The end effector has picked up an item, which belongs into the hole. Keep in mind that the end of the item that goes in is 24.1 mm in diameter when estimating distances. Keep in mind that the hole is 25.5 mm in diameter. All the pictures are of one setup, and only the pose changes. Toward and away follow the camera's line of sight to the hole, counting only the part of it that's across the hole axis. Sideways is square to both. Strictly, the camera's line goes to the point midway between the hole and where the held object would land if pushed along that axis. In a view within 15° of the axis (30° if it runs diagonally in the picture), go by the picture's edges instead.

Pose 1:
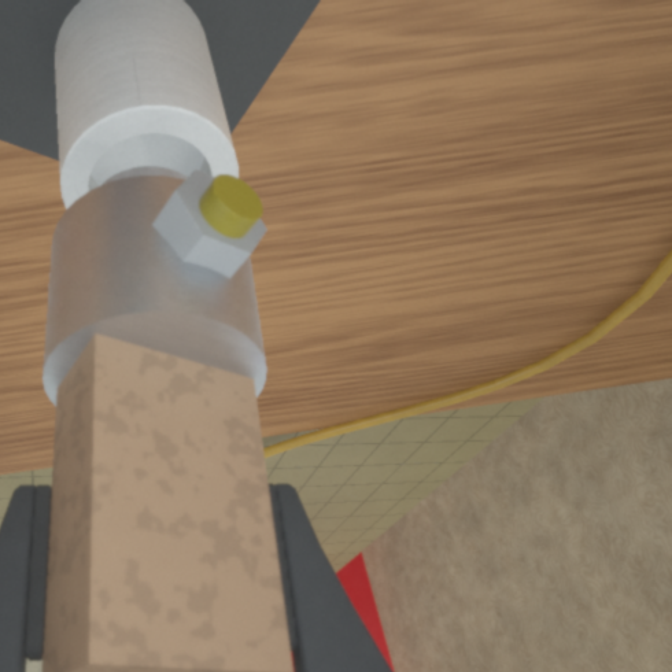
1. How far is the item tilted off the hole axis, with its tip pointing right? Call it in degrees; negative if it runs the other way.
+4

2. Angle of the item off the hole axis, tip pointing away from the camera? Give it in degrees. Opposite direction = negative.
+1

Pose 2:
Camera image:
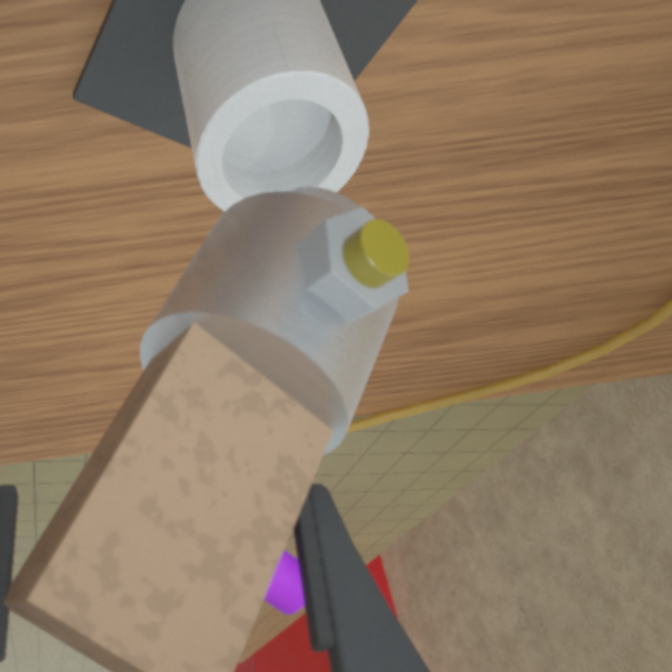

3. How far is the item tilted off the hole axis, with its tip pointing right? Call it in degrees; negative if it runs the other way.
+29

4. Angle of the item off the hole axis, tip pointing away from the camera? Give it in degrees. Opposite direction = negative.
+14

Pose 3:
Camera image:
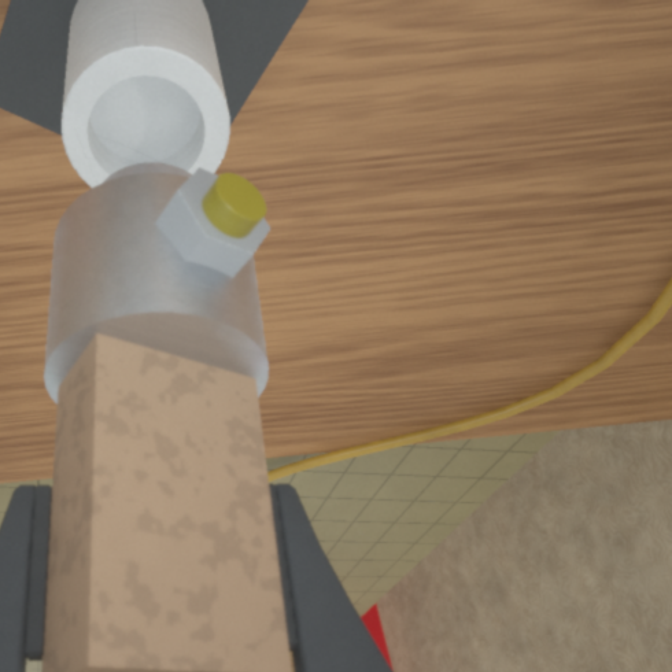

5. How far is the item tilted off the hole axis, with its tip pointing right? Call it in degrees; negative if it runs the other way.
+1

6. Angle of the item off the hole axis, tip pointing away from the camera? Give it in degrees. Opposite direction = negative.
-7

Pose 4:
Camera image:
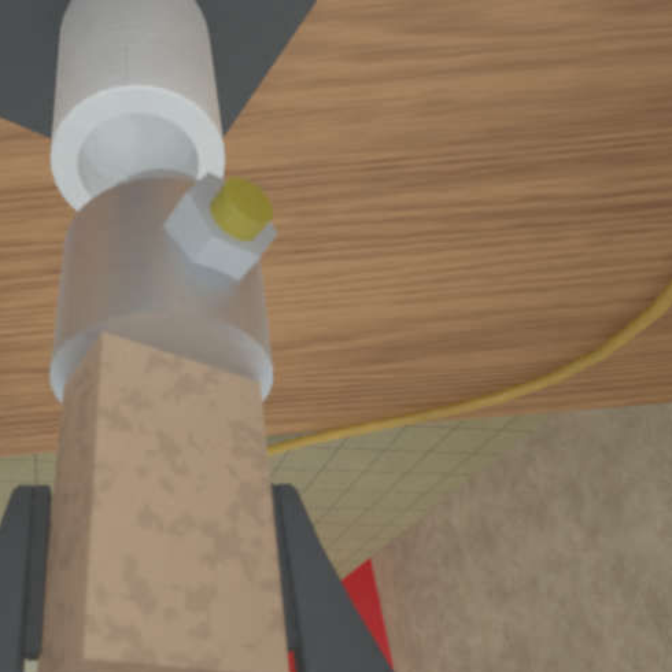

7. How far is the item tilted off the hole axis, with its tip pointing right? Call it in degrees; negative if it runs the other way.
+2

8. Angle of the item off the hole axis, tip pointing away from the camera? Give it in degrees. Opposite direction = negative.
+1

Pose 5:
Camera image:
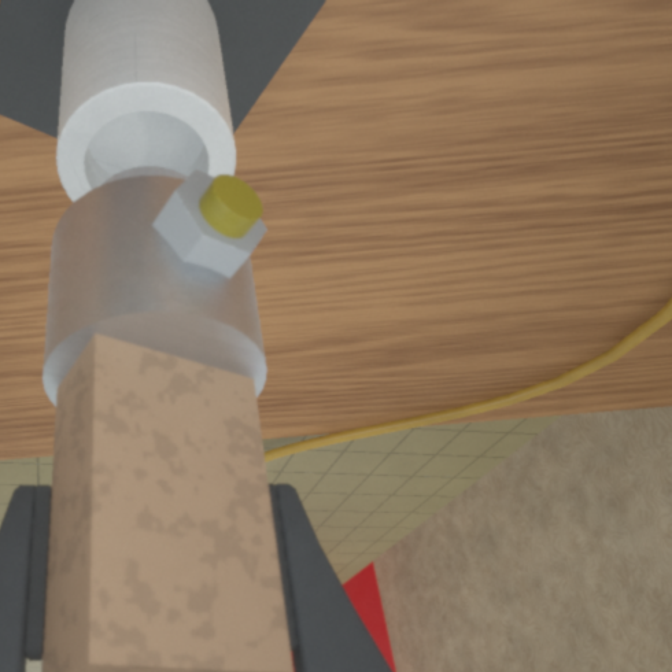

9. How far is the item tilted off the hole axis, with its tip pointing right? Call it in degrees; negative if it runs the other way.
0

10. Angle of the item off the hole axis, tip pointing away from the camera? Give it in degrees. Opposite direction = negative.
0

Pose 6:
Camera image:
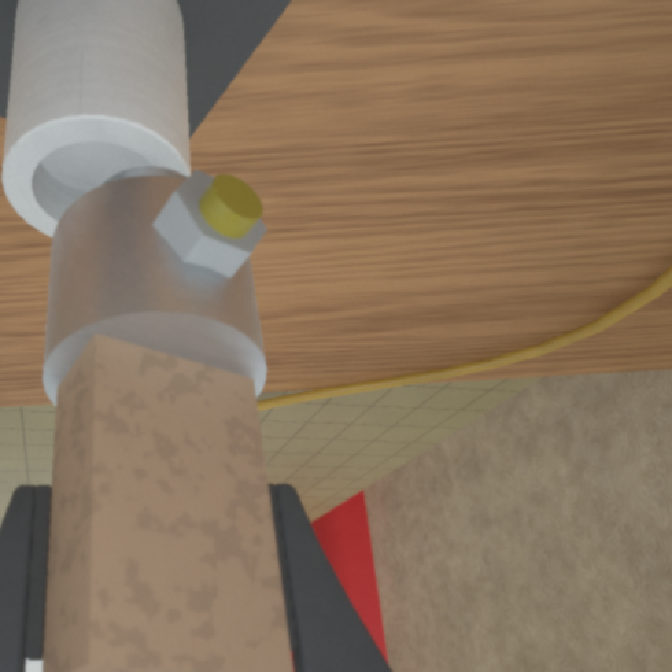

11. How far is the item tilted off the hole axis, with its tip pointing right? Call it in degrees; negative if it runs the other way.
0

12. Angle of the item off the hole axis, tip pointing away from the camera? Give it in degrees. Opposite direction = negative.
+9

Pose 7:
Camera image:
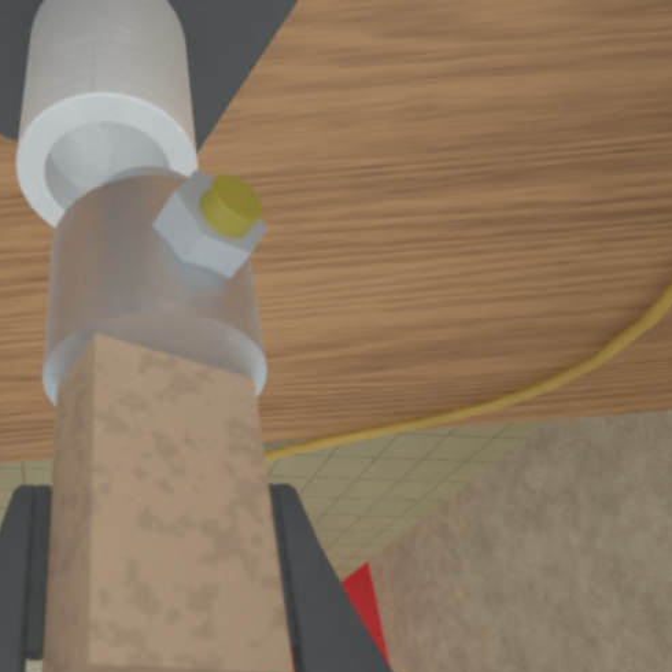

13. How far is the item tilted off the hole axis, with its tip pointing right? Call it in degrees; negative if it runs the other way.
0

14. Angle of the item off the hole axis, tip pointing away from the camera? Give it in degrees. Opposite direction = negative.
0

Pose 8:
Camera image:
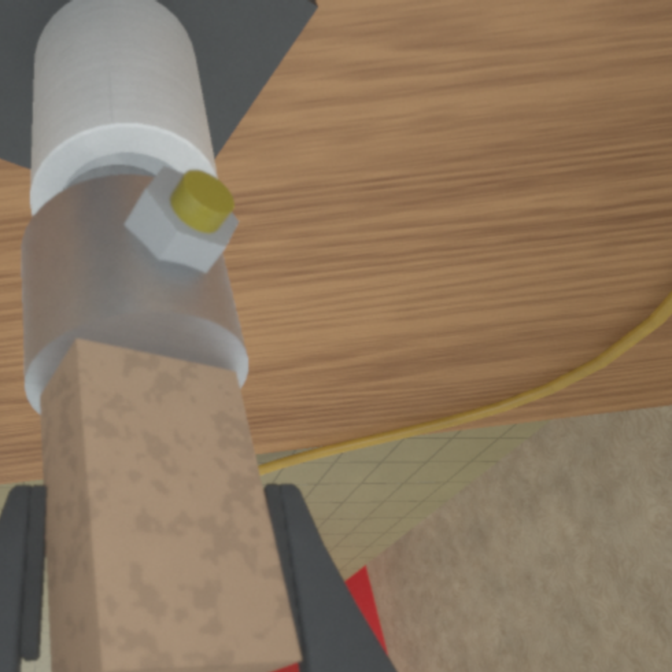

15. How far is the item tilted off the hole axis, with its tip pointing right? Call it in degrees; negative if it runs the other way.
-3

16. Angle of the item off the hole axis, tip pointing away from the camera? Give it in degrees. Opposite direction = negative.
0
